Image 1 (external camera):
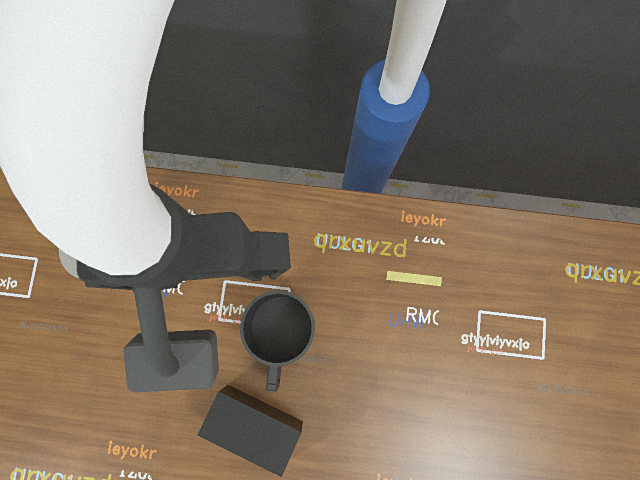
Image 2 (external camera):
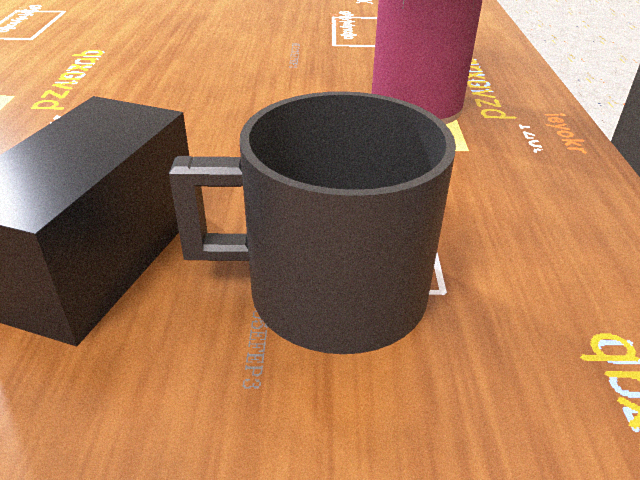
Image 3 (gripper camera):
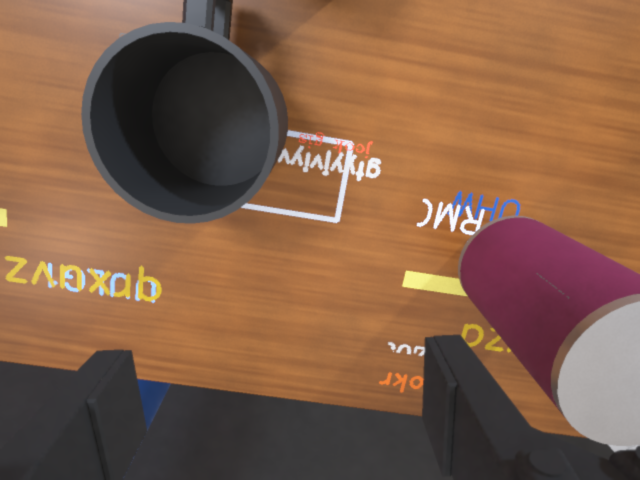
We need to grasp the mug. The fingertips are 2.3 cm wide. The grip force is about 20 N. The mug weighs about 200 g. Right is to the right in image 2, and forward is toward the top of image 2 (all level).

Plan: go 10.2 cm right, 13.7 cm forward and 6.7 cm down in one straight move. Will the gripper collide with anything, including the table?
No.
